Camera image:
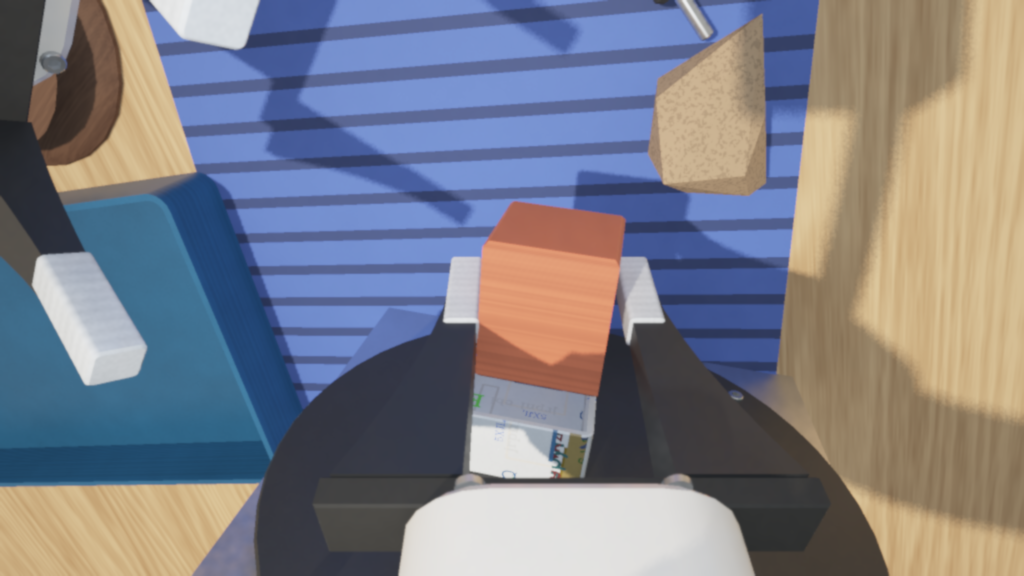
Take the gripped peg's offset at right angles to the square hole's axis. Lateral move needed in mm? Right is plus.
-4 mm
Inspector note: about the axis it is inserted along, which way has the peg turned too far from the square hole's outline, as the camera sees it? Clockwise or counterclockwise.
clockwise
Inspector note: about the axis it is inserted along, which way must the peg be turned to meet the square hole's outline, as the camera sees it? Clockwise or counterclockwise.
counterclockwise
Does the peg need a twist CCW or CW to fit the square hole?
It needs a 2° twist CCW.
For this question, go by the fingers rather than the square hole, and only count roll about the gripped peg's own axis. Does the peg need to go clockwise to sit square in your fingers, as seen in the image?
No
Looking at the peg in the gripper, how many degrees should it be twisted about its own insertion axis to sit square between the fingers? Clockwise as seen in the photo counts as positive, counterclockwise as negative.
-12°
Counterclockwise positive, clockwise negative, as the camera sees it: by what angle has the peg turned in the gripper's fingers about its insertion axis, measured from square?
-12°
